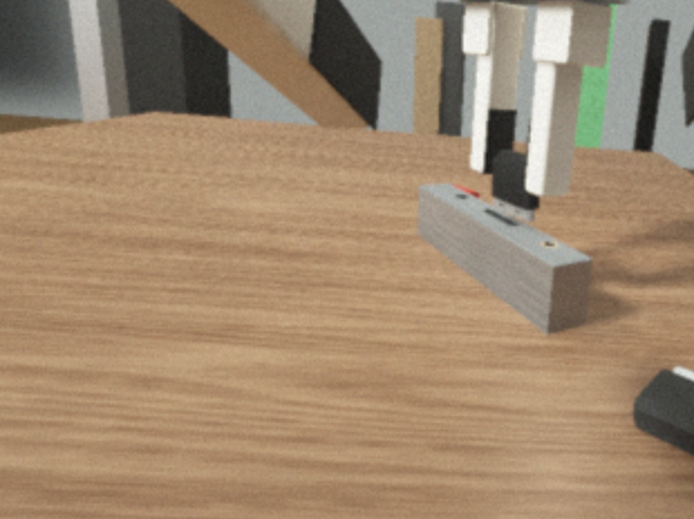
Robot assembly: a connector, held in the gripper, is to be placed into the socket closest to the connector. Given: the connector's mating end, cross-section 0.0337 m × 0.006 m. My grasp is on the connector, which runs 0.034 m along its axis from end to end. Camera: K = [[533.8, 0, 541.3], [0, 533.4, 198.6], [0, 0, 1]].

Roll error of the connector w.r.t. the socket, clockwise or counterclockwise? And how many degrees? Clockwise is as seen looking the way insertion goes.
4° counterclockwise

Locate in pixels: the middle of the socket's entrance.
[500, 217]

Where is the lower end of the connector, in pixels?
[513, 213]

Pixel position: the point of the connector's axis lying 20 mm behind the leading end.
[515, 178]

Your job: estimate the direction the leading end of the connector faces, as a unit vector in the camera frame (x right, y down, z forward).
[-0.07, 0.97, 0.25]

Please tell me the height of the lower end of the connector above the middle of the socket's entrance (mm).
7.1

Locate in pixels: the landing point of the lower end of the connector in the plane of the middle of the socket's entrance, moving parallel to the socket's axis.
[512, 225]
